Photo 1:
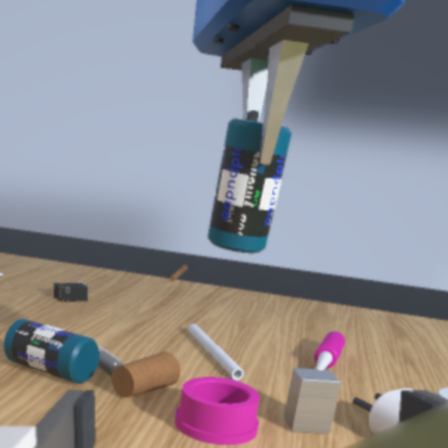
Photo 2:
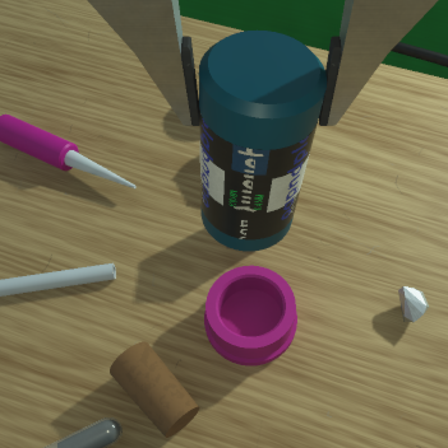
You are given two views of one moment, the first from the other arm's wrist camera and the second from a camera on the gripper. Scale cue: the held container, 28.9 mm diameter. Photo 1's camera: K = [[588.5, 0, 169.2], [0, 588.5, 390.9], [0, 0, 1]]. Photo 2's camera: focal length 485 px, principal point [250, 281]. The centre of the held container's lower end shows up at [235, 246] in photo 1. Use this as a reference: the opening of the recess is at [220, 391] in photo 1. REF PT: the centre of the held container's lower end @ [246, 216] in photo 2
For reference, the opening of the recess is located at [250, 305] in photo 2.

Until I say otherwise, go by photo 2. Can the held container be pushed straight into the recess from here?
Not yet. Swing the held container's top 4 degrees left and 3 degrees to the near side, pivoting on its bottom. Move the held container 1 mm right and 3 mm to the far side. Then slide it straight in.
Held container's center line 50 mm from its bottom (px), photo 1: [258, 136]
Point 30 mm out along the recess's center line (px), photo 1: [228, 337]
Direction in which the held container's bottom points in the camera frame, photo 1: [-0.15, 0.88, 0.45]
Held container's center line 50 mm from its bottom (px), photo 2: [261, 85]
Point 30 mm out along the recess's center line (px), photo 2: [250, 275]
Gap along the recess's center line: 76 mm
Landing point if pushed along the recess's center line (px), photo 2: [247, 310]
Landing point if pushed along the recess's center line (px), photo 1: [215, 389]
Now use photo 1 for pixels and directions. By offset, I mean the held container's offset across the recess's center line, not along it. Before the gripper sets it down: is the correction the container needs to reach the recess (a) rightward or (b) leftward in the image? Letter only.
a
